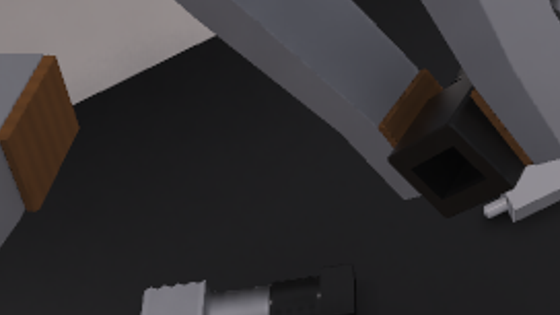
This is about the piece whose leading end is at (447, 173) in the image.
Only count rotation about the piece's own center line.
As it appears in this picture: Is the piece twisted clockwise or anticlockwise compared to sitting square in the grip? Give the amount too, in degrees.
9° anticlockwise
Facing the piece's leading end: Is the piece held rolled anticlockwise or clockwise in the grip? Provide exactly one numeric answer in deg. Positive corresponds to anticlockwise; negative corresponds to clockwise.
9
